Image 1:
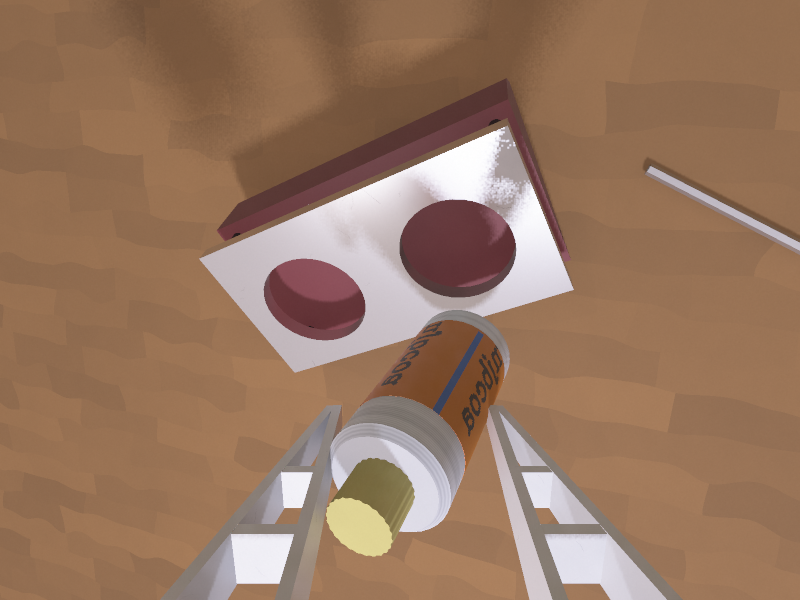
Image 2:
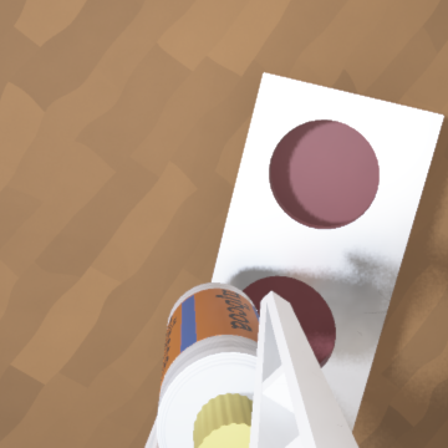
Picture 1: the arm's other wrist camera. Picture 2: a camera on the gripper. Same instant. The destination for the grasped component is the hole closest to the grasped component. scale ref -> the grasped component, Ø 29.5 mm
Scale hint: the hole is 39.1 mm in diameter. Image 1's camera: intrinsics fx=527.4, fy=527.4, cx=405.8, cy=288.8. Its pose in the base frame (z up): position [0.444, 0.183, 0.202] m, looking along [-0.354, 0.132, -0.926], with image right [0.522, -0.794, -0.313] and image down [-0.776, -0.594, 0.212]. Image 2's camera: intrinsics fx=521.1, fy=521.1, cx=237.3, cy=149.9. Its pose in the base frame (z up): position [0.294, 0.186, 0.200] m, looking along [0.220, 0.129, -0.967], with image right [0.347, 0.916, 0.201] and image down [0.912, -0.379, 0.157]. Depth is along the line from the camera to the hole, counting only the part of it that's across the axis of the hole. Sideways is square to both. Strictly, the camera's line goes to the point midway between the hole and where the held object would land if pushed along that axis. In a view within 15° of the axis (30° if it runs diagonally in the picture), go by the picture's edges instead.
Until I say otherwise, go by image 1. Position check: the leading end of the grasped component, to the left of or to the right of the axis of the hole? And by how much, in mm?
4.8 mm right

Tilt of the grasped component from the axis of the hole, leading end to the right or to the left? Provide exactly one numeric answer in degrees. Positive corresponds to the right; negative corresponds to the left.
15

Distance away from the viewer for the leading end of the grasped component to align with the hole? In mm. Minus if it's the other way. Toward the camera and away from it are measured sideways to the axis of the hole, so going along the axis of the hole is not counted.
-19.6

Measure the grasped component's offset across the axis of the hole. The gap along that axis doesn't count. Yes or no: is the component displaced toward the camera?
No

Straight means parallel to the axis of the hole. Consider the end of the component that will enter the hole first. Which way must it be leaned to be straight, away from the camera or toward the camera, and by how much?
Toward the camera, 13°
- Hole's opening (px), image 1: (456,251)
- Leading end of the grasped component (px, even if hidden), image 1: (464,349)
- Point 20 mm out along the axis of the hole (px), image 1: (453,287)
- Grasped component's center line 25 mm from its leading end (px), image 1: (439,392)
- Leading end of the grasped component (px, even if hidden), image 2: (213,326)
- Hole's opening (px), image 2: (281,328)
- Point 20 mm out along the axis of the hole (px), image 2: (271,352)
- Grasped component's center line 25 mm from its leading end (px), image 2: (218,357)
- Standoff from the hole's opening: 26.3 mm
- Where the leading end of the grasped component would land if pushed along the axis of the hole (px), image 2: (233,299)
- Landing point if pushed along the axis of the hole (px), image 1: (467,298)
